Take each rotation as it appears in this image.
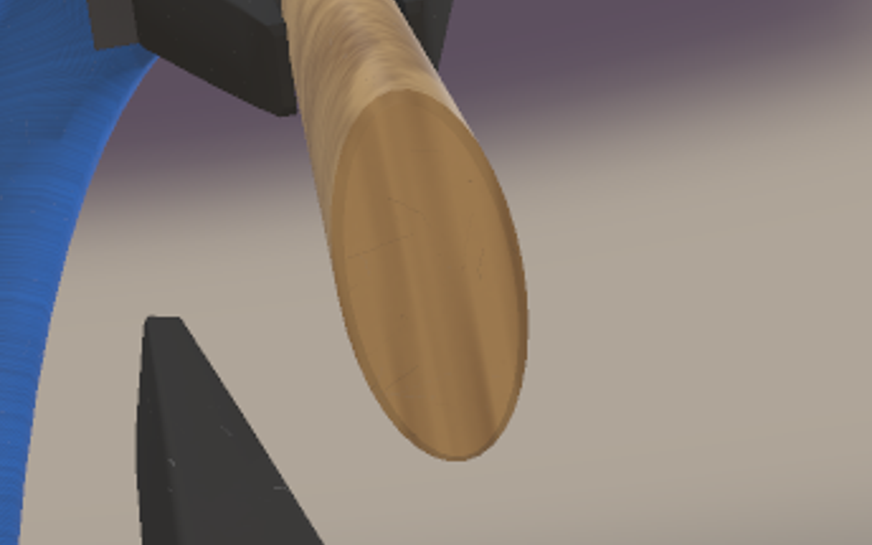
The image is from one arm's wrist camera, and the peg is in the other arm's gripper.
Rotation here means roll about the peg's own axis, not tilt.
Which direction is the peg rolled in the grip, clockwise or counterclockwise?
counterclockwise
